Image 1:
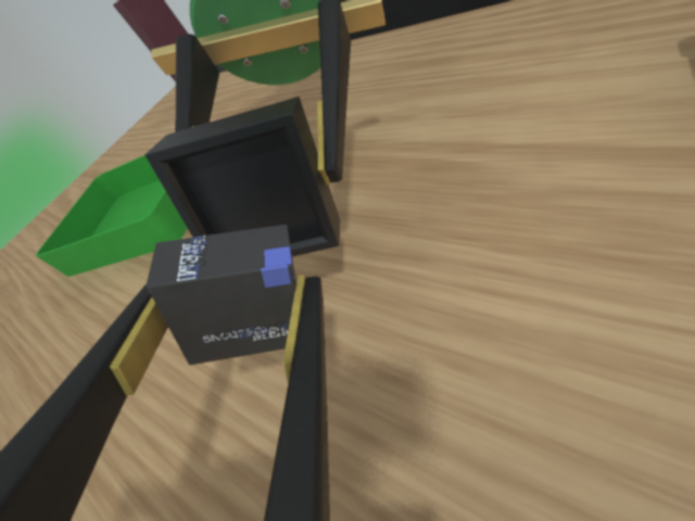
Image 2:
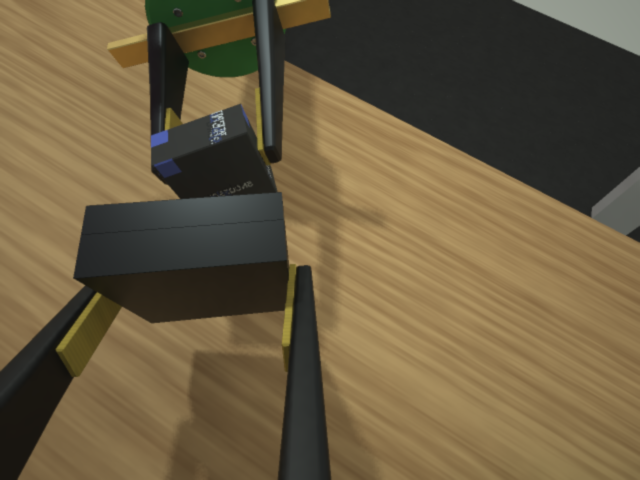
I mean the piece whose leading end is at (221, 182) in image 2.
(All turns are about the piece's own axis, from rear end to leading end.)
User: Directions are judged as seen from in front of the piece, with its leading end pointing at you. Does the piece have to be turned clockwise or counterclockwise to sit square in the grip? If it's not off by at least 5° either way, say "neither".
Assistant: neither
